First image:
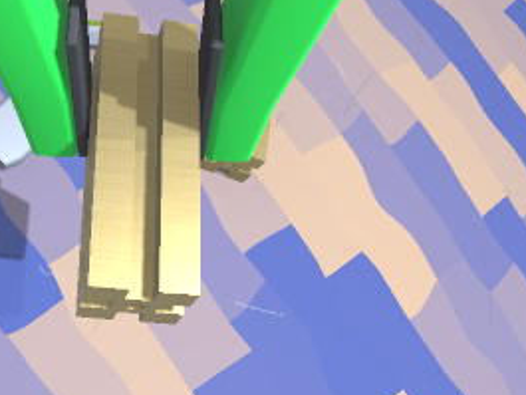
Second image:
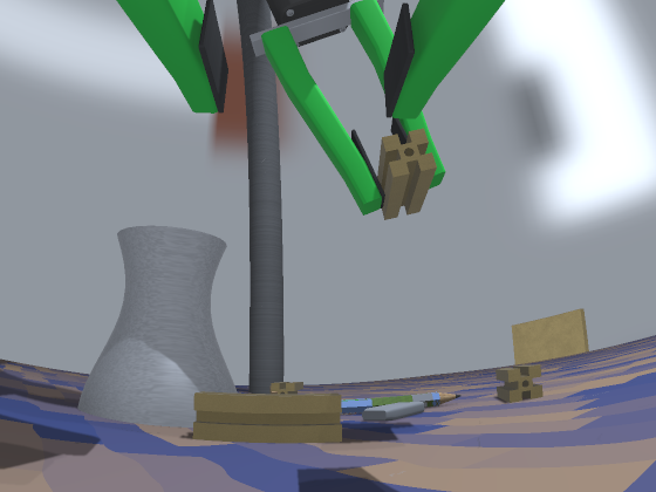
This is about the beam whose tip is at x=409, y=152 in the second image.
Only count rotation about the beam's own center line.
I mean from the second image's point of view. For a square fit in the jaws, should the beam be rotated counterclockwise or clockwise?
Counterclockwise
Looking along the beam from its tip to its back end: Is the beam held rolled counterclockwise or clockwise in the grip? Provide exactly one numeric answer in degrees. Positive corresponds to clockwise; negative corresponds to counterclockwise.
9.6
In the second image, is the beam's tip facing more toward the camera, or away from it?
Toward
